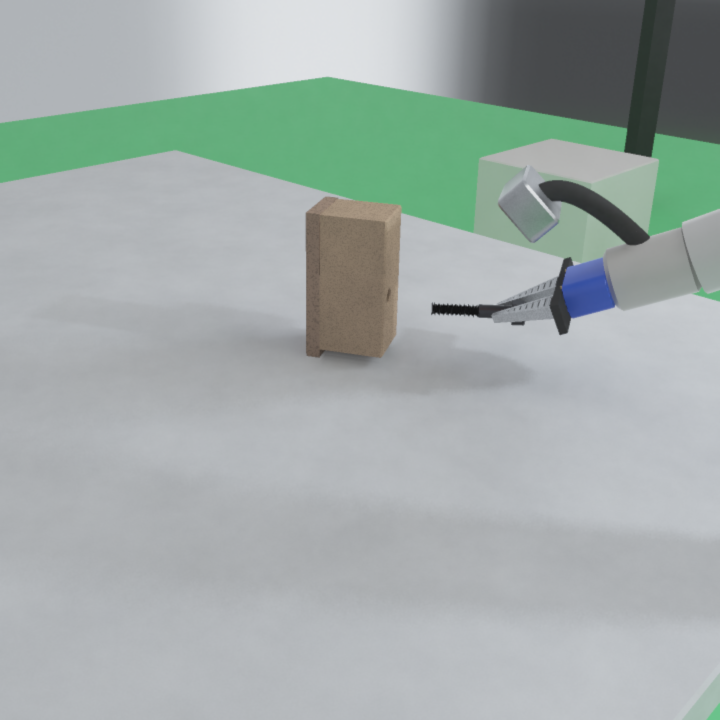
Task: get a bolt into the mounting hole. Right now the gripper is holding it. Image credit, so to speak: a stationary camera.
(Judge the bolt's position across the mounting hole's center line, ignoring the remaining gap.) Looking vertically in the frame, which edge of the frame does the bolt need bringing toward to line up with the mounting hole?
The top edge
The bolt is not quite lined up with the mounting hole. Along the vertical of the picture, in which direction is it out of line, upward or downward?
Downward
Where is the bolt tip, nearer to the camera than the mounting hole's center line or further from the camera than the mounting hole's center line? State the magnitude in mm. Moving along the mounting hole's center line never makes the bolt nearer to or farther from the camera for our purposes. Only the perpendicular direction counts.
Unclear from this view: probably between 12.0 mm nearer and 2.0 mm further. I'd look again from closer, or from another side.
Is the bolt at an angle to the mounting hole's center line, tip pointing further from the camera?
no
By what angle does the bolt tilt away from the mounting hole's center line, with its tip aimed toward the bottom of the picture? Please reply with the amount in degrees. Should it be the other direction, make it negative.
+5
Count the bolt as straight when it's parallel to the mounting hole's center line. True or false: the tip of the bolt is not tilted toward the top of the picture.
True
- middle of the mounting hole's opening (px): (388, 296)
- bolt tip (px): (431, 308)
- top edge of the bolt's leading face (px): (431, 301)
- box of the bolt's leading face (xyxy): [431, 301, 431, 315]
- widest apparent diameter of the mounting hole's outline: 14 px
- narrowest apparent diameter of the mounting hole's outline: 3 px
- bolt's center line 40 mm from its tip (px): (488, 311)
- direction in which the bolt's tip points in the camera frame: [-1.00, -0.05, 0.08]
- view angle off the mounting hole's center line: 77 degrees
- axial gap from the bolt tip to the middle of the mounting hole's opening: 33.1 mm
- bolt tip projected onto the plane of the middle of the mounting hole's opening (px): (386, 302)
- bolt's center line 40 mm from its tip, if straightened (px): (487, 315)
